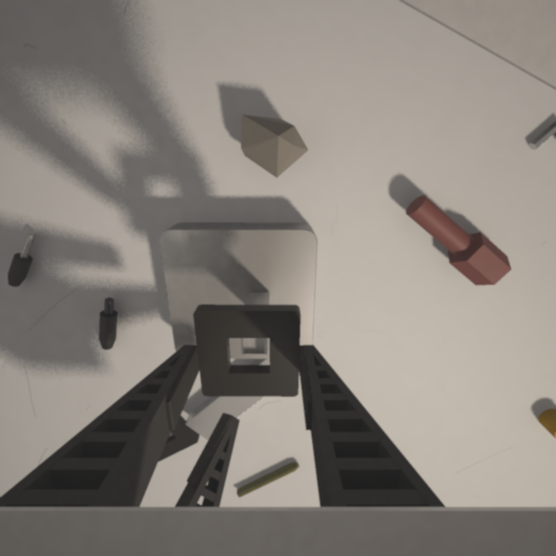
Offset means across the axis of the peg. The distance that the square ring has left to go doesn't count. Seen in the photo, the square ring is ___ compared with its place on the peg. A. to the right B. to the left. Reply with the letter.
B
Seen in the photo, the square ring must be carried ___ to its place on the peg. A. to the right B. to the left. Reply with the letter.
A
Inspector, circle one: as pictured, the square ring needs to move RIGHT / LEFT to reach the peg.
Right
